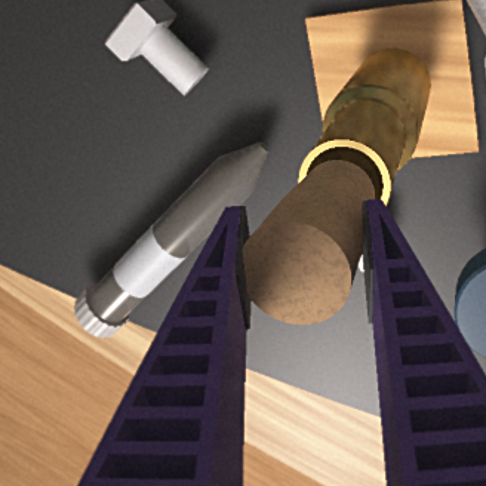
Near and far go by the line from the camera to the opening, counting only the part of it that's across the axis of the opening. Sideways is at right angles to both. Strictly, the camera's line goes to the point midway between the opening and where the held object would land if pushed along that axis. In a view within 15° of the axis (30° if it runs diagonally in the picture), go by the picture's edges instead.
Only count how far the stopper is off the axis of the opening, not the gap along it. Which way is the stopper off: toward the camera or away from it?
Toward the camera, 2.9 mm.
